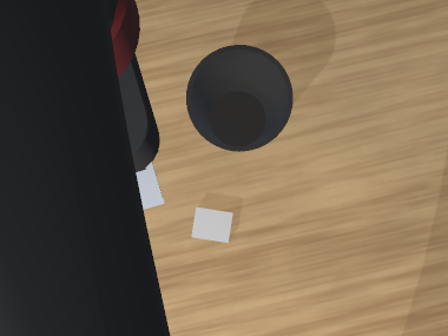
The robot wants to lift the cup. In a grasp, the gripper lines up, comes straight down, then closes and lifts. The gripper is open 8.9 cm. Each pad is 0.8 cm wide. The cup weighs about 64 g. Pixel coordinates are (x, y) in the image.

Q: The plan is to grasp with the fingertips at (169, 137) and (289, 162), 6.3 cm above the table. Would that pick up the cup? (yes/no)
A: no
